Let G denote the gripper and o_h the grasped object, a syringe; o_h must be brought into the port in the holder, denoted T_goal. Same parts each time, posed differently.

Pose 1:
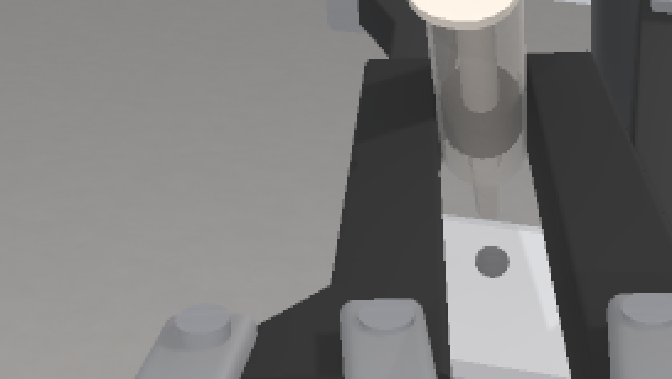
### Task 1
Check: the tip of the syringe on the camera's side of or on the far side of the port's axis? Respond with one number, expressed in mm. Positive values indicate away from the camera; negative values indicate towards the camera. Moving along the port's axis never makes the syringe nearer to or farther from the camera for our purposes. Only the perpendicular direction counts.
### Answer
3.9
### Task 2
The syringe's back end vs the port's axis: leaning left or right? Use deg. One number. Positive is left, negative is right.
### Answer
2
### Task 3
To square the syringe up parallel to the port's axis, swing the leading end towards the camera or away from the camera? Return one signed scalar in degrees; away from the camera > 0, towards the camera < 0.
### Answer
1
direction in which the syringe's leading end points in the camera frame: [0.14, 0.64, 0.75]

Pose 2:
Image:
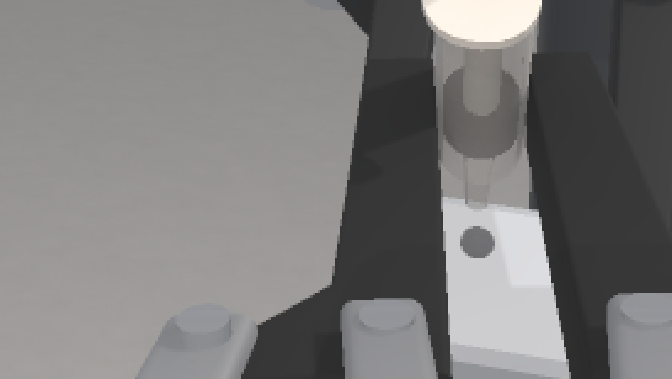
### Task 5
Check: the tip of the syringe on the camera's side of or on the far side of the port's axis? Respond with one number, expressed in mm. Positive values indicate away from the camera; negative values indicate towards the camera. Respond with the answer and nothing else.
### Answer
3.9
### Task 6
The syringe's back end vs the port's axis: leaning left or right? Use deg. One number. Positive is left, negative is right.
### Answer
2
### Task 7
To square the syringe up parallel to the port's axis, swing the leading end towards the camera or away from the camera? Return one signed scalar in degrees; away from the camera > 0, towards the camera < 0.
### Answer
-1
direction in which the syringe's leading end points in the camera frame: [0.09, 0.60, 0.80]

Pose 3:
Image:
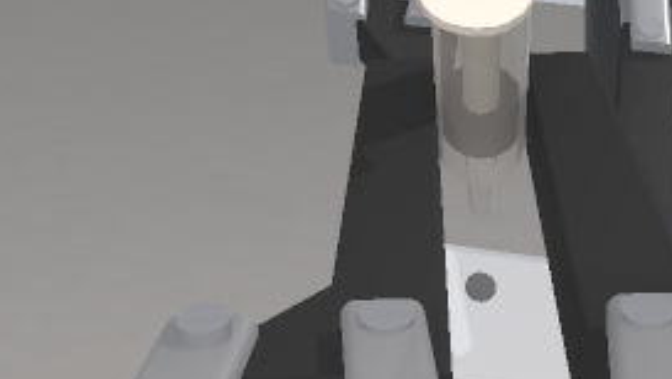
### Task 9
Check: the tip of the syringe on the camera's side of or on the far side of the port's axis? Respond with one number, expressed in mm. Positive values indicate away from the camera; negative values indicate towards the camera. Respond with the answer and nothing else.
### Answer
0.0
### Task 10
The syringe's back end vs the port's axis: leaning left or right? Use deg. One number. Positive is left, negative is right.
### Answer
0
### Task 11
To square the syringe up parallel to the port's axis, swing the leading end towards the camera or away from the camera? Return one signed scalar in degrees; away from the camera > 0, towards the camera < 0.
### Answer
0
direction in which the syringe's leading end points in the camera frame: [0.10, 0.63, 0.77]

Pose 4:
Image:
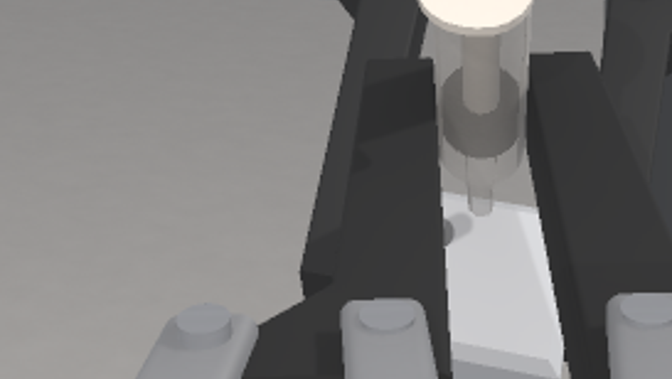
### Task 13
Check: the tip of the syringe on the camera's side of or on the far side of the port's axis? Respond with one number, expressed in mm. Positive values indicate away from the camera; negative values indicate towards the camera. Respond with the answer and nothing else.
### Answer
2.8
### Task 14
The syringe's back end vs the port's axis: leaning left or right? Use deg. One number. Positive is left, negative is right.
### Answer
0
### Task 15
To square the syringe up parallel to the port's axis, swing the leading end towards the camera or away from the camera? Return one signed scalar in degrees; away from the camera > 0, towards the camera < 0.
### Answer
1
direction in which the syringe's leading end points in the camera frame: [0.10, 0.63, 0.77]

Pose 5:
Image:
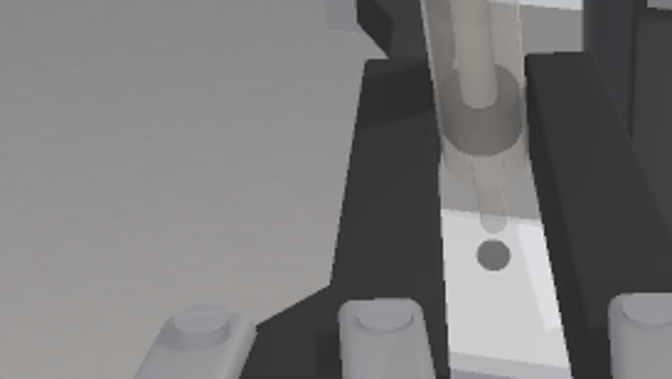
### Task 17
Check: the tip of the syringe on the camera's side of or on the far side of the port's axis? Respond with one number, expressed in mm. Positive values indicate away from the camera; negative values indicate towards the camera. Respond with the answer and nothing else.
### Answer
0.2
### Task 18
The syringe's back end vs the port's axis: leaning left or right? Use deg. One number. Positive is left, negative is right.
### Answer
4
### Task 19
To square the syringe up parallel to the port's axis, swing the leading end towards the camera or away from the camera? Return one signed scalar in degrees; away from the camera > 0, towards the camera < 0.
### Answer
6
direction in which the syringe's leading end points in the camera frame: [0.16, 0.71, 0.69]

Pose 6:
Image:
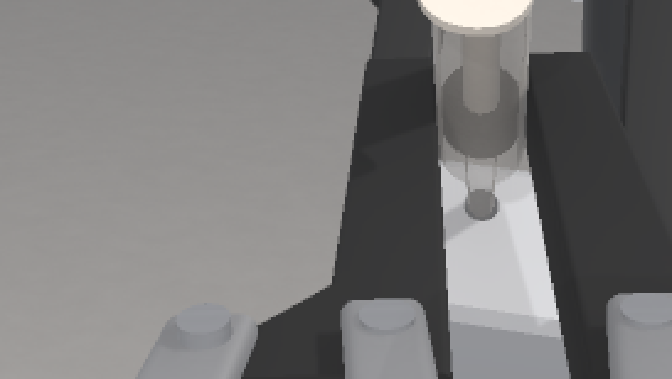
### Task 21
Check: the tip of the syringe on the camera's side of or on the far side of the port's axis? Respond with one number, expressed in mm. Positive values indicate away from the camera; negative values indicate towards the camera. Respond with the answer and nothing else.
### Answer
-0.1
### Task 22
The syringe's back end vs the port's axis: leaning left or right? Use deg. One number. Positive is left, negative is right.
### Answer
0
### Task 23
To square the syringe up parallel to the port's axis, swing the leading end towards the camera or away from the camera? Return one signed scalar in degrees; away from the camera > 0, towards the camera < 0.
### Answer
0
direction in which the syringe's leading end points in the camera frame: [0.10, 0.63, 0.77]
